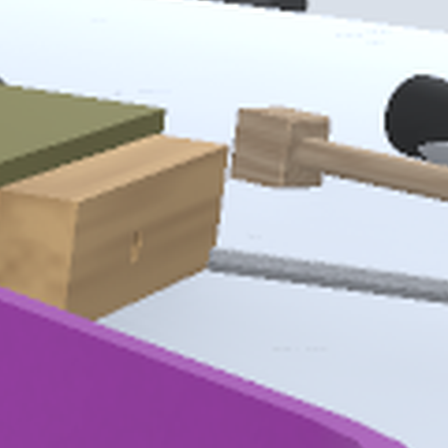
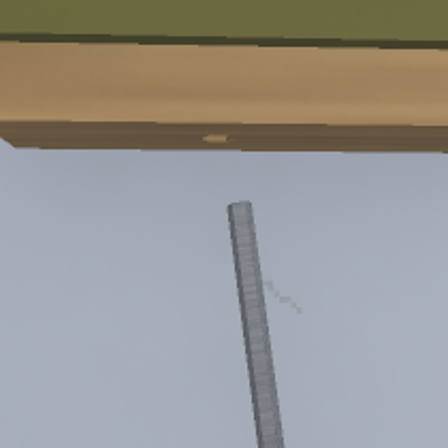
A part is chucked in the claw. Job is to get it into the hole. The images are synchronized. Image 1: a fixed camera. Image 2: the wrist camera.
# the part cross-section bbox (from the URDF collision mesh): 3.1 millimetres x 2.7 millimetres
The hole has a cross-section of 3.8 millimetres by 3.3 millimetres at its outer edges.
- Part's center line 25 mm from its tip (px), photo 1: (425, 288)

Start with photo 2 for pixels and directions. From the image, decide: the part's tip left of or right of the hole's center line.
Right

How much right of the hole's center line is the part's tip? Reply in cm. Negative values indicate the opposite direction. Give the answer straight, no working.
0.27
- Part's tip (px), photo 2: (239, 203)
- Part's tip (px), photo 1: (209, 258)
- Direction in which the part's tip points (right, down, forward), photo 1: [-0.96, -0.15, 0.25]
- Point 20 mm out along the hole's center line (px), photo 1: (303, 274)
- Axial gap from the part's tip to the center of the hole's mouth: 0.82 cm
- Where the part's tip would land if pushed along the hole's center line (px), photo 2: (239, 139)
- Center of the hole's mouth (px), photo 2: (218, 139)
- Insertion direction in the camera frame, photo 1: [-0.91, -0.17, 0.38]

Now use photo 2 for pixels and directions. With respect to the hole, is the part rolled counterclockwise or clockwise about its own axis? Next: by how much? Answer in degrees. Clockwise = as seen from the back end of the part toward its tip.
Unclear from this view: probably between 14 degrees clockwise and 19 degrees counterclockwise. A closer look or another angle would help.
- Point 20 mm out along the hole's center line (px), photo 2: (215, 298)
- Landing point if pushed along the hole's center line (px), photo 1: (141, 247)
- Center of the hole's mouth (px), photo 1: (136, 247)
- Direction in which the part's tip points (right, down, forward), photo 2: [-0.14, -0.97, 0.18]
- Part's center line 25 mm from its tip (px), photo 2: (266, 408)

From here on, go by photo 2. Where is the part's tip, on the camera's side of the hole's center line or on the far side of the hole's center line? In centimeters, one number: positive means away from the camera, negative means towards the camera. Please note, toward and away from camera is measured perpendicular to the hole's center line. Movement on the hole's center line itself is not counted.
0.03

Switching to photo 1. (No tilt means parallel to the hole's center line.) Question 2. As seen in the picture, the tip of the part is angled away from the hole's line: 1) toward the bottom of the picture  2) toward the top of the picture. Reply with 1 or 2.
1

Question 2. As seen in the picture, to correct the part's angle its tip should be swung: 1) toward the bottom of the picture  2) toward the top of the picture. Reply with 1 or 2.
2
